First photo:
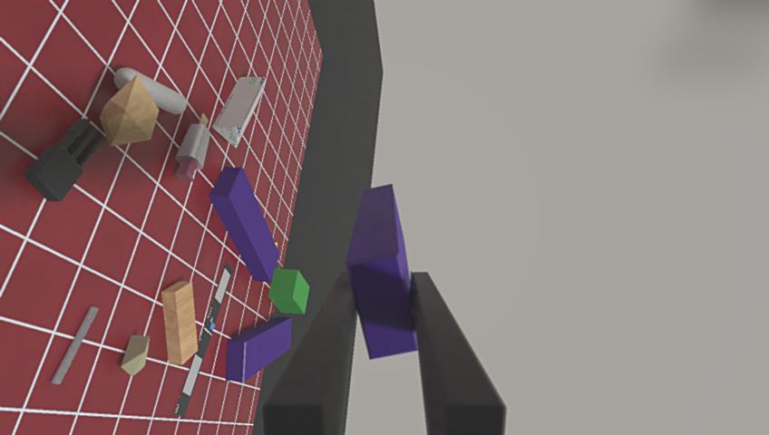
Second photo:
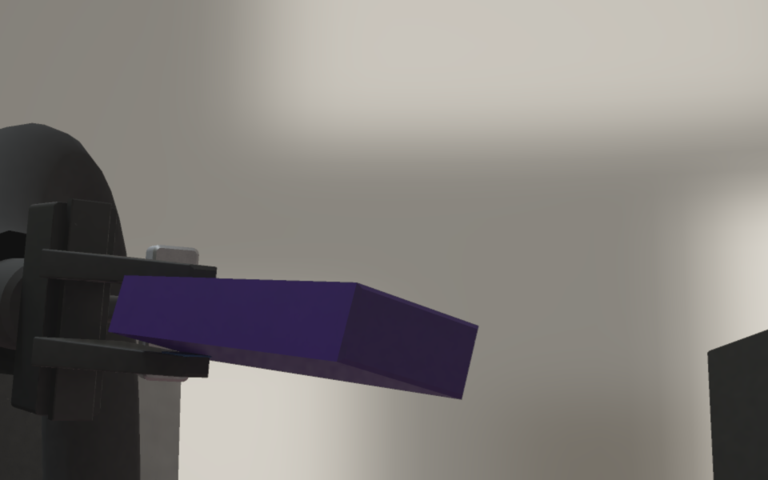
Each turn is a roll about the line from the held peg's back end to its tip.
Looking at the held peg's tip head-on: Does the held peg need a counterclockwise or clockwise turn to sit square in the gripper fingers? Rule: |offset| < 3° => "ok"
Counterclockwise
